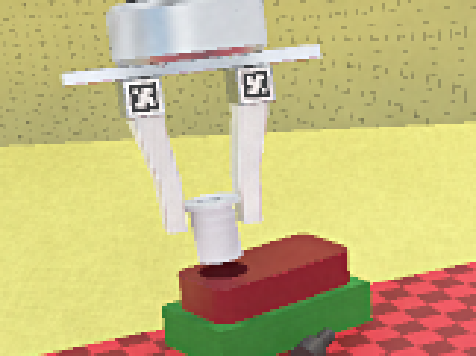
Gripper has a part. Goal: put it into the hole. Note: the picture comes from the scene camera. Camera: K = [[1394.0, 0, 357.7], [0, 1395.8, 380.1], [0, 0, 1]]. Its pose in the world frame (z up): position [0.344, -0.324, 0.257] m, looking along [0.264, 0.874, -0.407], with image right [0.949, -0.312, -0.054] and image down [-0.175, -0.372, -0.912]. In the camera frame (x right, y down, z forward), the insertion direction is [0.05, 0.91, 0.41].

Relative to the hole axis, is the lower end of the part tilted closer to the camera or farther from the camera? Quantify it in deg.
5° closer
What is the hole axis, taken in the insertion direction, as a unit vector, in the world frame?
[0.00, 0.00, -1.00]
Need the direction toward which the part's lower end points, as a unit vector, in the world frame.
[0.06, -0.11, -0.99]
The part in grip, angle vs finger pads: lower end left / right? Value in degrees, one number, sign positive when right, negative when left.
+4
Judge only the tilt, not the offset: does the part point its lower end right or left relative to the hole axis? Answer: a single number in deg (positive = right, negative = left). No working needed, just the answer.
+5
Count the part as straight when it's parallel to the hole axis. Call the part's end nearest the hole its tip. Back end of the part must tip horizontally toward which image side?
Right
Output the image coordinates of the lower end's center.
(220, 257)
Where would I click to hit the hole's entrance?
(223, 270)
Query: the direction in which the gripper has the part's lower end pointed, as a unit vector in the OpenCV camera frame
[0.15, 0.93, 0.32]
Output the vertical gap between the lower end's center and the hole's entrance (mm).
5.9
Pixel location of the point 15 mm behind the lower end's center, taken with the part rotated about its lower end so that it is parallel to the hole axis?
(217, 227)
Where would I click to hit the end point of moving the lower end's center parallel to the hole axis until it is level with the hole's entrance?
(221, 269)
